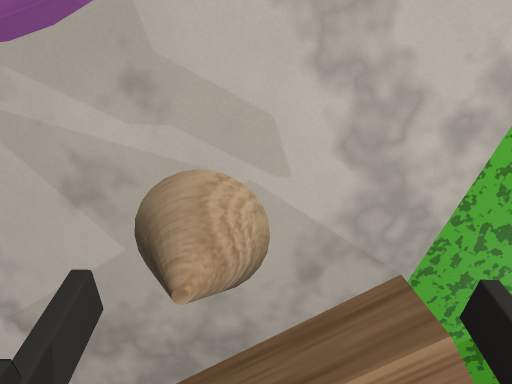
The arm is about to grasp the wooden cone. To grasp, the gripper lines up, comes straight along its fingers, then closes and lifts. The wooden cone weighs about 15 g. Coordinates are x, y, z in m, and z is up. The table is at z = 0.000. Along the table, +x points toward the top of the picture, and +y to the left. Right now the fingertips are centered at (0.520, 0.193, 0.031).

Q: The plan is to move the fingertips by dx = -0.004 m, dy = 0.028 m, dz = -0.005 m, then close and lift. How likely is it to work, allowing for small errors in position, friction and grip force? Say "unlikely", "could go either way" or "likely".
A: could go either way
